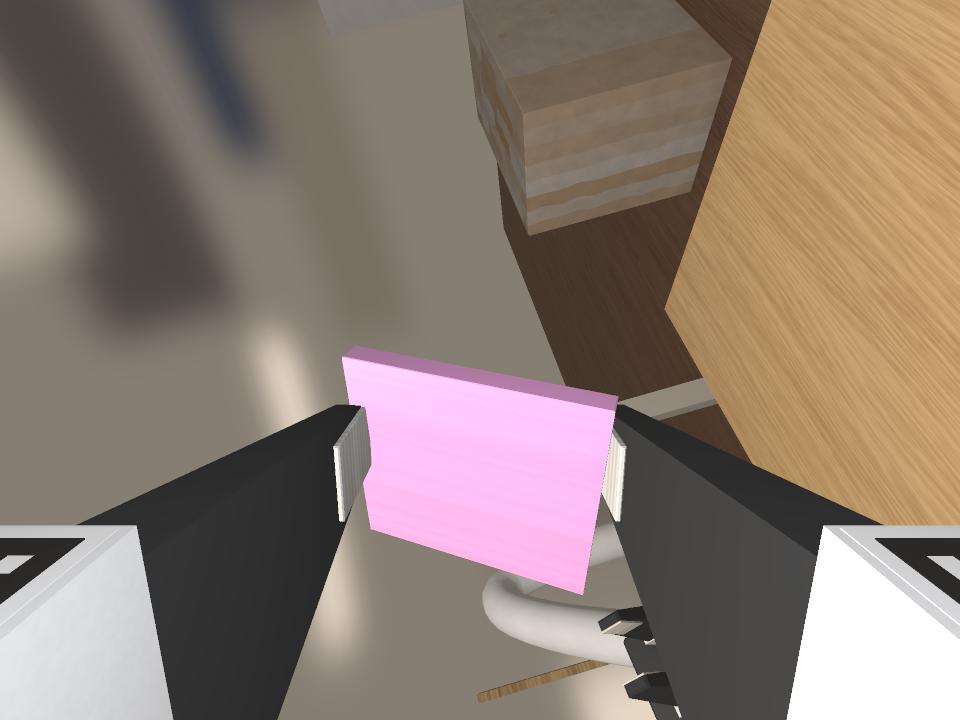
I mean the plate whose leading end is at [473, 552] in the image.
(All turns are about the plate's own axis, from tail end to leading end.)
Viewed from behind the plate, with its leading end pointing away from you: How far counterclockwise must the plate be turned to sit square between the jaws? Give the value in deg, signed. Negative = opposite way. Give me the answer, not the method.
+19.8
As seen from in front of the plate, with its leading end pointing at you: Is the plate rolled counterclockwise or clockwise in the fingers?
Counterclockwise
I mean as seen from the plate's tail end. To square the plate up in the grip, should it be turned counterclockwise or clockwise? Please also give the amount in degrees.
Counterclockwise, 19.8°
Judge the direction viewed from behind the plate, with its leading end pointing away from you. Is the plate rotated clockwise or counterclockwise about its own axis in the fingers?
Clockwise
